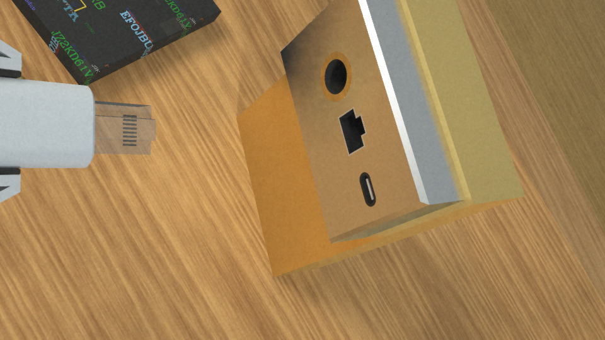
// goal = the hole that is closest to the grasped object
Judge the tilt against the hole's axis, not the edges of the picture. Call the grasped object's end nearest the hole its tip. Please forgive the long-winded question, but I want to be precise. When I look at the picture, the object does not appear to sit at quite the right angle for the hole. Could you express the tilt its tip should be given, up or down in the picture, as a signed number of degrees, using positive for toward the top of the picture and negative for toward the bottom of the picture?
+4°

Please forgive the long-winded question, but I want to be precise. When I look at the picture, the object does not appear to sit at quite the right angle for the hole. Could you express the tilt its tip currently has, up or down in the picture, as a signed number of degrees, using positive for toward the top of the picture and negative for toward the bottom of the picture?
-4°

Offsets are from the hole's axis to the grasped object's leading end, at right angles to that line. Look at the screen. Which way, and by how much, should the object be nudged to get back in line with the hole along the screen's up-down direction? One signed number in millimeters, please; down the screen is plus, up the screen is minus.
+1.4 mm

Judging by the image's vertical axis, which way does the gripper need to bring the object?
Down

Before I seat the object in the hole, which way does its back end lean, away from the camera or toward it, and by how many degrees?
Toward the camera, by 7 degrees.

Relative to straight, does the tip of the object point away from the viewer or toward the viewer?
away

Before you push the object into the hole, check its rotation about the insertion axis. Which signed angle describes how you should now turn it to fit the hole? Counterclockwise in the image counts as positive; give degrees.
+21°

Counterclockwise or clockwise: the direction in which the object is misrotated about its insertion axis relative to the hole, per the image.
clockwise

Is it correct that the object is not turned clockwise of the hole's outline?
No
